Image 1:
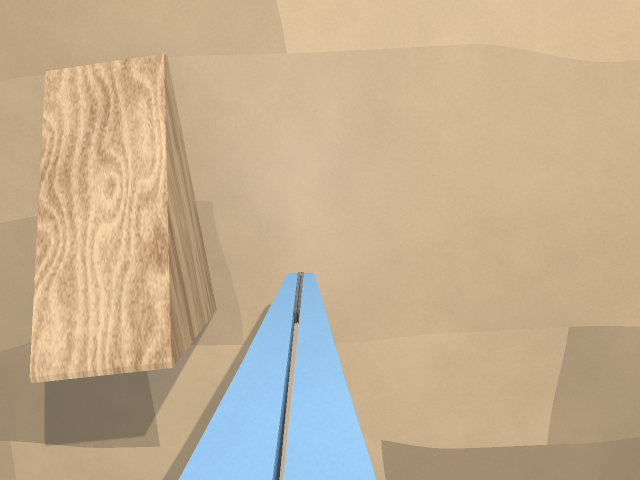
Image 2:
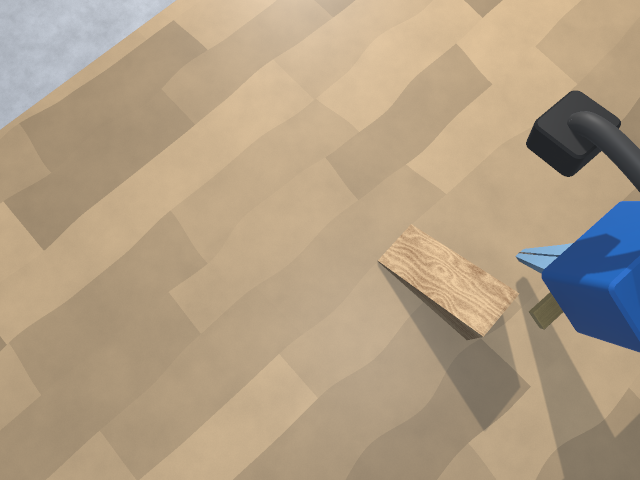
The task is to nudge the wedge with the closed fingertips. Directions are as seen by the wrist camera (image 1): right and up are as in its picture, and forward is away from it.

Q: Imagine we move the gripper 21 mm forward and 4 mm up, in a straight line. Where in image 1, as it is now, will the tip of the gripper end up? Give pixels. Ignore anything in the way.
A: [304, 262]

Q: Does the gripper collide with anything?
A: Yes.

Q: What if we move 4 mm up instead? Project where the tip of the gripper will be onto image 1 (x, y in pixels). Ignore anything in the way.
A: [301, 265]

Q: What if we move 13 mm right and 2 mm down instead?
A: [334, 282]
